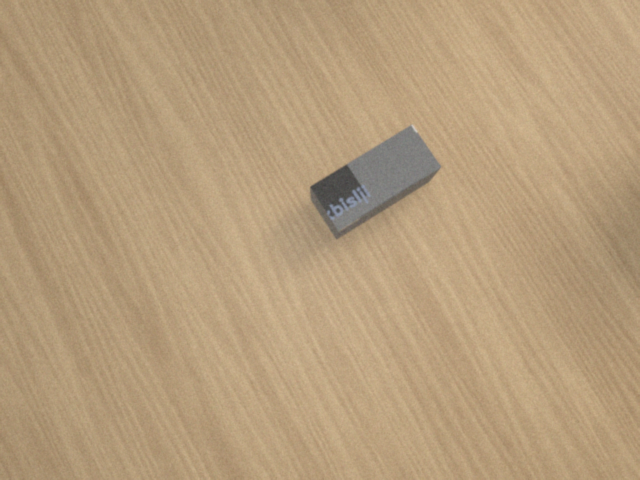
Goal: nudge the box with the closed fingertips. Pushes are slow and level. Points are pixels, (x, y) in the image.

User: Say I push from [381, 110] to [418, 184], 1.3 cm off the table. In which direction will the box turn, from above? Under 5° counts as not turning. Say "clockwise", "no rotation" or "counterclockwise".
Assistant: clockwise
